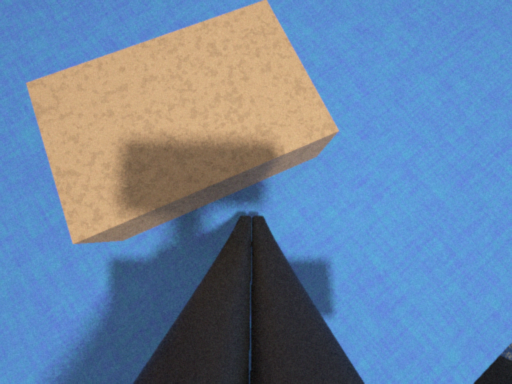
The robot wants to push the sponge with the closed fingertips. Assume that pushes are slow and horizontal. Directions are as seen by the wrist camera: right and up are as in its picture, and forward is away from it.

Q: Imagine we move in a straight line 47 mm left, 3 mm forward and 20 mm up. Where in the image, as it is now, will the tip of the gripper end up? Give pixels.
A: [154, 185]

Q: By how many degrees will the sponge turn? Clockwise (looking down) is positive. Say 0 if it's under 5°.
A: 21

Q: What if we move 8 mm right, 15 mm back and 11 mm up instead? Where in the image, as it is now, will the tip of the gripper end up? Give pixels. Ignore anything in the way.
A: [271, 207]
